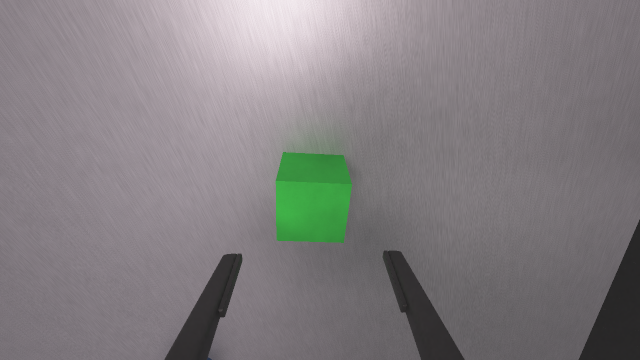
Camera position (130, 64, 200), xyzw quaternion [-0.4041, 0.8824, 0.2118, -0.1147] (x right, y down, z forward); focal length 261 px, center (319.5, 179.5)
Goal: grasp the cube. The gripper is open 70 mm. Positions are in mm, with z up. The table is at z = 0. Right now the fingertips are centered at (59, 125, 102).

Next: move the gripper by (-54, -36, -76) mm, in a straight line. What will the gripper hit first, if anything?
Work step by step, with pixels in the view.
Path of the gripper's tip: (313, 254) to (390, 201)
Height above the table: 102 mm to 26 mm
After 68 mm, a finger hits the cube at (321, 216).
Answer: The cube

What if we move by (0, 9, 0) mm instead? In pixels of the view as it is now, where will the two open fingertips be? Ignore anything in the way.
(230, 265) and (367, 262)

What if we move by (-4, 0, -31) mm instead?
(258, 223) and (374, 221)
